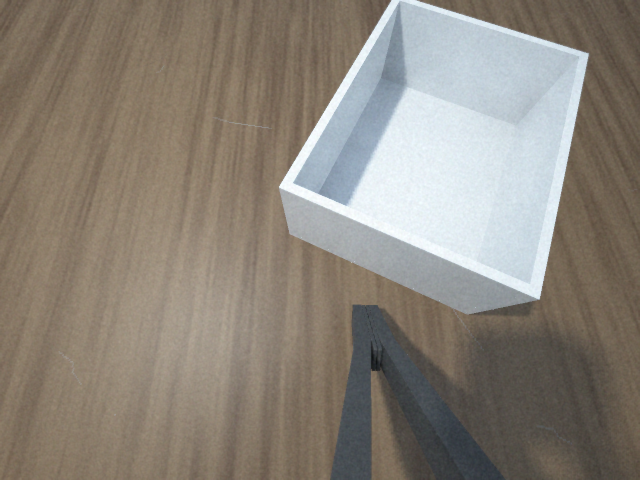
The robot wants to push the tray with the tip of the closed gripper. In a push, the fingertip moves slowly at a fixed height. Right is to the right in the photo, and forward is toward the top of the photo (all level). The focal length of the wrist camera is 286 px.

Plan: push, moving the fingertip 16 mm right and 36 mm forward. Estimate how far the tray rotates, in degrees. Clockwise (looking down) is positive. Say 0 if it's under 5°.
0

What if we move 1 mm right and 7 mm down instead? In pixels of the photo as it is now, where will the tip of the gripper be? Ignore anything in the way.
(364, 315)
